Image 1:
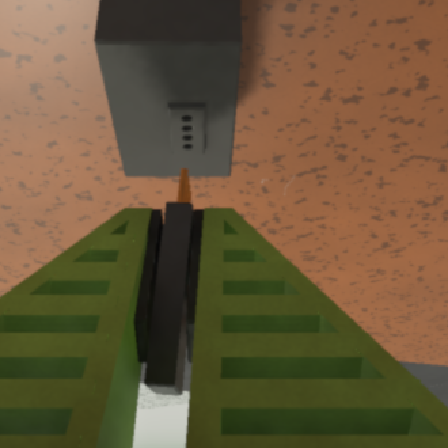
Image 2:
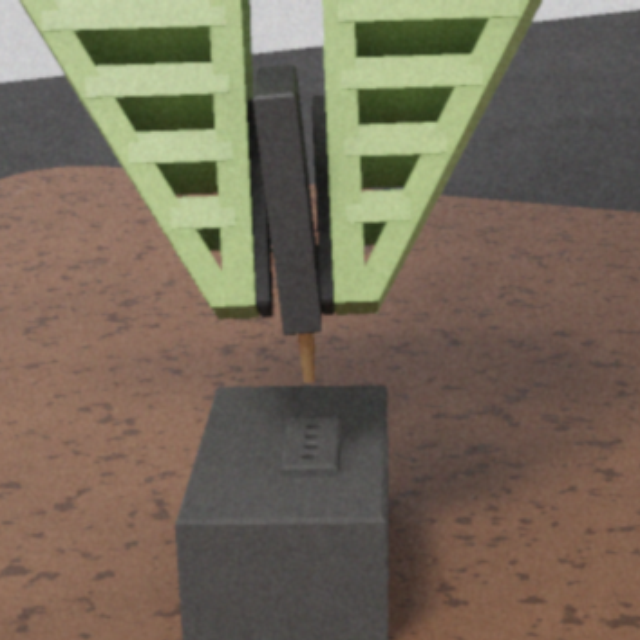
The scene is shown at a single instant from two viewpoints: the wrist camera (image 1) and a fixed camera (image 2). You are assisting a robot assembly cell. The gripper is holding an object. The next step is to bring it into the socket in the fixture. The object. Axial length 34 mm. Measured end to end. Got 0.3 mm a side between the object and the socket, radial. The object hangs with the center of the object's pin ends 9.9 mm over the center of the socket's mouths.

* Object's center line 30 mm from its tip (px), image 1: (167, 360)
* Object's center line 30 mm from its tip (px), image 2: (279, 118)
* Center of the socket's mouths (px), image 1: (187, 133)
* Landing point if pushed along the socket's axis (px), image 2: (312, 441)
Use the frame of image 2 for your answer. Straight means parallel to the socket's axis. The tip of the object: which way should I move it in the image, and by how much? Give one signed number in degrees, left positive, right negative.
5°
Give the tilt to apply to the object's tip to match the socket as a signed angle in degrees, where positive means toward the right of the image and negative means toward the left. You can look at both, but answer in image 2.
-5°
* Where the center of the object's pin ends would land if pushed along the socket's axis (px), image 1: (187, 134)
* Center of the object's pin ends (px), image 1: (186, 181)
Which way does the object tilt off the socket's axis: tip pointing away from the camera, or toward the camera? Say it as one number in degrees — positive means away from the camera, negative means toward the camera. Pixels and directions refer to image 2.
+4
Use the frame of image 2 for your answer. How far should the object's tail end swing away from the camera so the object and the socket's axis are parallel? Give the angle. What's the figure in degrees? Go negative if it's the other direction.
+4
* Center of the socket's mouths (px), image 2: (312, 440)
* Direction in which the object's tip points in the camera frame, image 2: [0.08, 0.89, 0.44]
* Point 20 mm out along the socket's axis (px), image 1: (185, 233)
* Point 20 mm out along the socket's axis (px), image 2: (307, 282)
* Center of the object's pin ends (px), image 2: (309, 364)
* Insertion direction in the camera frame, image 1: [-0.02, -0.82, 0.58]
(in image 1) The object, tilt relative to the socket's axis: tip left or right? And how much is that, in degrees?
Right, 4°
